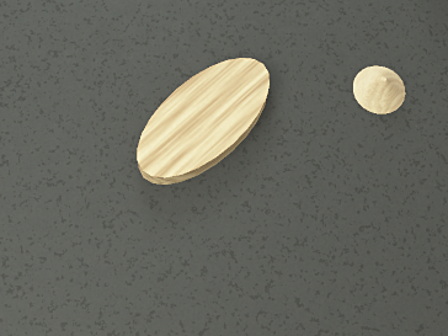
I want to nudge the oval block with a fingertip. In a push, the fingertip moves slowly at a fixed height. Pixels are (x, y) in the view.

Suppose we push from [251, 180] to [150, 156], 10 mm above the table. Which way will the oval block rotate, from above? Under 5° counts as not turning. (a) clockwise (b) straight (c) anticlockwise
a
